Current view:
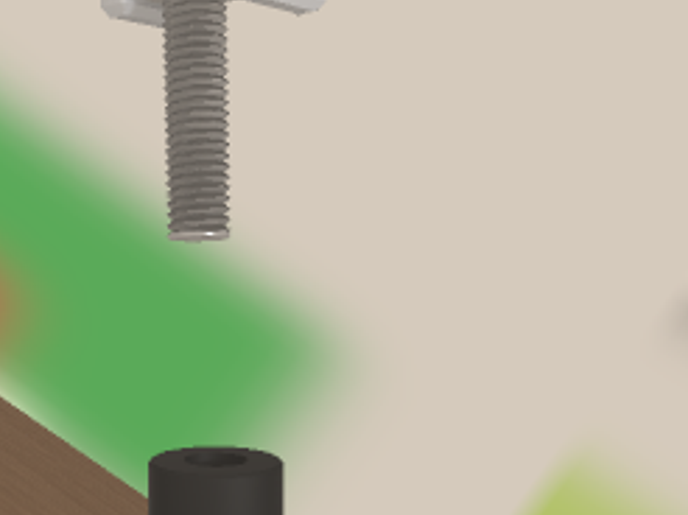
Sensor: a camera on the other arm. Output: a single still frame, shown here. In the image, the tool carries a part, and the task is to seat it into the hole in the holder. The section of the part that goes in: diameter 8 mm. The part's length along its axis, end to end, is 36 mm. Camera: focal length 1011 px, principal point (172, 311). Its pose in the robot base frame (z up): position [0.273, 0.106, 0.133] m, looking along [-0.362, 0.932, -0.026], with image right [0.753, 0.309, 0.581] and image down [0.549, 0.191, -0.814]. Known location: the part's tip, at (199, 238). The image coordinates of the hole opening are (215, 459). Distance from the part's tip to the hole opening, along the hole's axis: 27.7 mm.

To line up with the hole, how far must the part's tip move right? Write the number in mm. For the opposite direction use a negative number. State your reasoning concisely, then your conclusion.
Tip at (199, 238), hole at (215, 459)
Gap along the axis ≈ 27.7 mm
Pushed straight in, it lands at (199, 465)
Its miss has a component of 16.4 px left
Scale that way ≈ 8.05 px/mm
Offset = 16.4 / 8.05 = 2.0 mm
=> +2.0
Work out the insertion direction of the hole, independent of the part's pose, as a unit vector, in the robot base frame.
[0.52, 0.26, -0.81]
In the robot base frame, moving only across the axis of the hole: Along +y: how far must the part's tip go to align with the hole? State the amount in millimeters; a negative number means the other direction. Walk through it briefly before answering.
Move right ≈ 2.0 mm, along [0.76, 0.28, 0.58]
Move to the far side ≈ 3.3 mm, along [-0.37, 0.93, 0.05]
y: 2.0 × 0.28 + 3.3 × 0.93 = 3.6 mm
=> +3.6
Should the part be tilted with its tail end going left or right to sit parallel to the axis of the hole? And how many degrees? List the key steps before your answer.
Tip at (199, 238)
20 mm back along its center line: (195, 73)
If it were straight, that would be at (198, 70)
The difference has a component of 2.9 px left
At about 8.32 px/mm, that's 2.9 / 8.32 = 0.3 mm
Its tail end leans asin(0.3 / 20) = 1° that way, so its tip points right
=> right, 1 degree
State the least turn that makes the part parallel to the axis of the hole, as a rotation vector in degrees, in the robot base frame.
[4, 2, 3]
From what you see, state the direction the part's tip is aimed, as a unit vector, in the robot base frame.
[0.57, 0.18, -0.80]
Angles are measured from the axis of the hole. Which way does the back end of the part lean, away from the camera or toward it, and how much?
Away from the camera, 5 degrees.
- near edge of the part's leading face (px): (198, 235)
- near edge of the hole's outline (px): (216, 466)
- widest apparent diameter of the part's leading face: 63 px
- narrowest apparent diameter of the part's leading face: 6 px
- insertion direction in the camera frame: [0.00, 1.00, 0.07]
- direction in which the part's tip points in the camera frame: [0.02, 1.00, -0.02]
